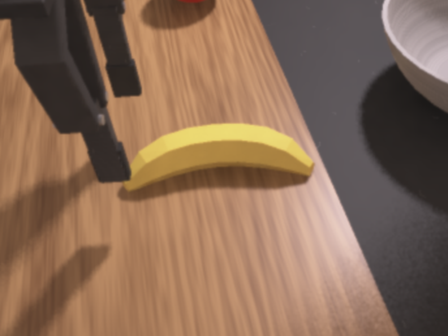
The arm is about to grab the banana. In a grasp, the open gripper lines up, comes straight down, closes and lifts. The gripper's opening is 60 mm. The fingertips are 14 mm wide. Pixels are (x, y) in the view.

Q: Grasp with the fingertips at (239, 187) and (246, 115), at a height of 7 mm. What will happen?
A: It's held firmly, and lifts cleanly.
